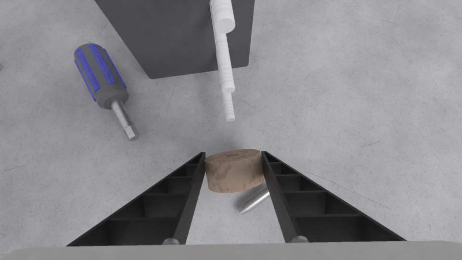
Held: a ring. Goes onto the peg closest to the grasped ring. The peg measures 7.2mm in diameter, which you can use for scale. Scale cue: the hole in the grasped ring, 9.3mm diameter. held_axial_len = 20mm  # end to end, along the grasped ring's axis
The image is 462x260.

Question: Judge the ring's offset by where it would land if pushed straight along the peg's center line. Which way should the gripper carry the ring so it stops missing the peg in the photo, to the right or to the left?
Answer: It should carry it to the right.

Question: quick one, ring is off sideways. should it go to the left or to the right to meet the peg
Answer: to the right

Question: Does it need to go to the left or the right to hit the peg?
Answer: right

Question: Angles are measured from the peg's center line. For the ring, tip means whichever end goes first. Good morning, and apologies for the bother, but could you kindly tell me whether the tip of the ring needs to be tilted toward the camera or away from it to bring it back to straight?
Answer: Away

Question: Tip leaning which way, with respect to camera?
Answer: Toward the camera.

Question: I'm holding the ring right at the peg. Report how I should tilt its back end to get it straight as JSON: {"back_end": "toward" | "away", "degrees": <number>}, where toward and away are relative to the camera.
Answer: {"back_end": "toward", "degrees": 21}
